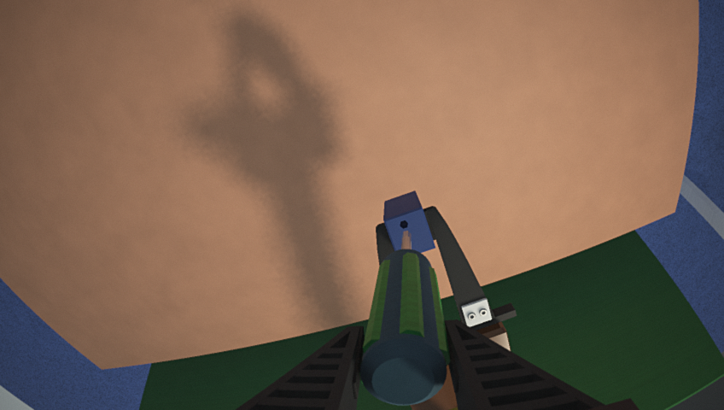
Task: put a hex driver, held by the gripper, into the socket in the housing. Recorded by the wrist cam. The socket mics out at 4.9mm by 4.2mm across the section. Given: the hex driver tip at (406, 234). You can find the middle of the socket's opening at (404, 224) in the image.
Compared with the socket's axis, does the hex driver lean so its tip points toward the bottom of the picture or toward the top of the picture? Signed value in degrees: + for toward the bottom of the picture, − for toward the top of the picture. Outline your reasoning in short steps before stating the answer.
Tip at (406, 234)
50 mm back along its center line: (406, 273)
If it were straight, that would be at (412, 271)
The difference has a component of 2.1 px toward the bottom of the picture
At about 2.49 px/mm, that's 2.1 / 2.49 = 0.8 mm
Its back end leans asin(0.8 / 50) = 1° that way, so its tip points toward the top of the picture
So: -1
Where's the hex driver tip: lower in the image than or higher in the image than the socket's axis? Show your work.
Tip at (406, 234), socket at (404, 224)
Gap along the axis ≈ 16.6 mm
Pushed straight in, it lands at (405, 226)
Its miss has a component of 1.6 px toward the bottom of the picture
Scale that way ≈ 1.79 px/mm
Offset = 1.6 / 1.79 = 0.9 mm
So: lower
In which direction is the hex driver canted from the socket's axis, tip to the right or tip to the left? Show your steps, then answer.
Tip at (406, 234)
50 mm back along its center line: (406, 273)
If it were straight, that would be at (412, 271)
The difference has a component of 6.1 px to the left
At about 2.68 px/mm, that's 6.1 / 2.68 = 2.3 mm
Its back end leans asin(2.3 / 50) = 3° that way, so its tip points to the right
So: right
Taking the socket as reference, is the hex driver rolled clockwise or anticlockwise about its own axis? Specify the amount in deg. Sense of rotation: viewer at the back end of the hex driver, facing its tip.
Hard to tell from this view: somewhere between 12° clockwise and 17° anticlockwise. I'd look again from closer, or from another side.
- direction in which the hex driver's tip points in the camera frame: [0.10, -0.23, 0.97]
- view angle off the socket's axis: 15°
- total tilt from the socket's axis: 3°
